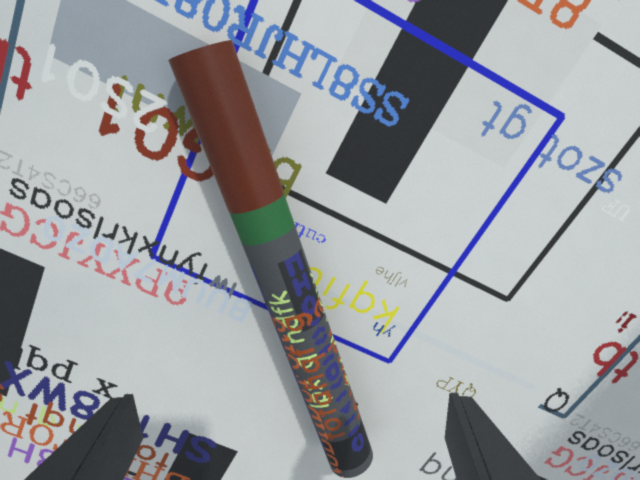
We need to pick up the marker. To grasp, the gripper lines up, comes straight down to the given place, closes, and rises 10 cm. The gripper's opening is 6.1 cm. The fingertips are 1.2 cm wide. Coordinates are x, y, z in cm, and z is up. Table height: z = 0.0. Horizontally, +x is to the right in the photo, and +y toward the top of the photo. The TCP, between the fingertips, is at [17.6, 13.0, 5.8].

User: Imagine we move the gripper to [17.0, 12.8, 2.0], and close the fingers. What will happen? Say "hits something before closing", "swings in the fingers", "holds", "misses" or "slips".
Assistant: misses
